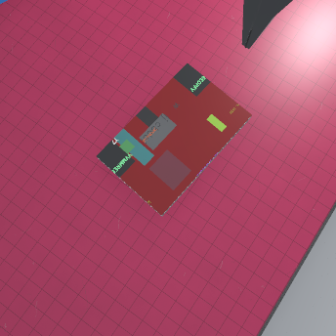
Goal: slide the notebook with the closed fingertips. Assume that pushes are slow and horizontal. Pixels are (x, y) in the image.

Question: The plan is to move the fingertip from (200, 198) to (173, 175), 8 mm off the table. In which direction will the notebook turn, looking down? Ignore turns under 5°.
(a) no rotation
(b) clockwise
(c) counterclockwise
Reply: b
